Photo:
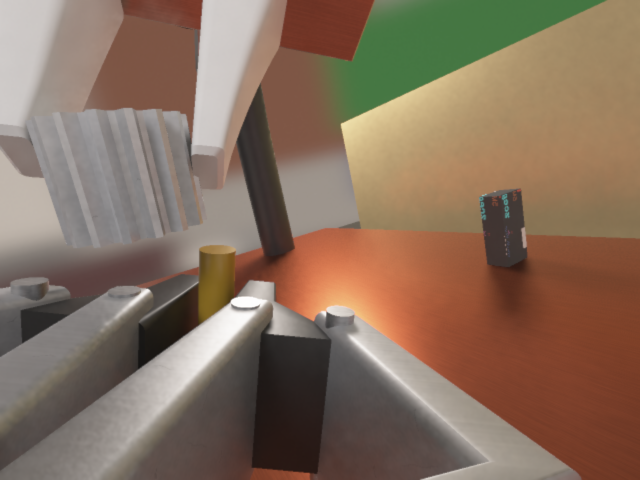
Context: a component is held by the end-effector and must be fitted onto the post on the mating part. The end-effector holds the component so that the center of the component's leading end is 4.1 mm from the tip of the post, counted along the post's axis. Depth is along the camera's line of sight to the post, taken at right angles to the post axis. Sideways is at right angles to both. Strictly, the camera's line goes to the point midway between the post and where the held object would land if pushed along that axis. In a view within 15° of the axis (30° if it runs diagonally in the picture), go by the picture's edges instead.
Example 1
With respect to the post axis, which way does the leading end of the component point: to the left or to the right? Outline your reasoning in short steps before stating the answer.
Leading end at (142, 228)
10 mm back along its center line: (128, 173)
If it were straight, that would be at (141, 172)
The difference has a component of 13.3 px to the left
At about 6.61 px/mm, that's 13.3 / 6.61 = 2.0 mm
Its back end leans asin(2.0 / 10) = 12° that way, so its leading end points to the right
=> right
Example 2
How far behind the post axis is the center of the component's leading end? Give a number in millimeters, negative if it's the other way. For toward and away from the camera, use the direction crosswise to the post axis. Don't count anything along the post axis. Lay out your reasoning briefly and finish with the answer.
Leading end at (142, 228), post at (217, 249)
Gap along the axis ≈ 4.1 mm
Pushed straight on, it lands at (143, 250)
Its miss has a component of 0.2 px toward the viewer
Scale that way ≈ 1.36 px/mm
Offset = 0.2 / 1.36 = 0.1 mm
=> -0.1
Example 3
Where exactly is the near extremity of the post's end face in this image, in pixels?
(219, 254)
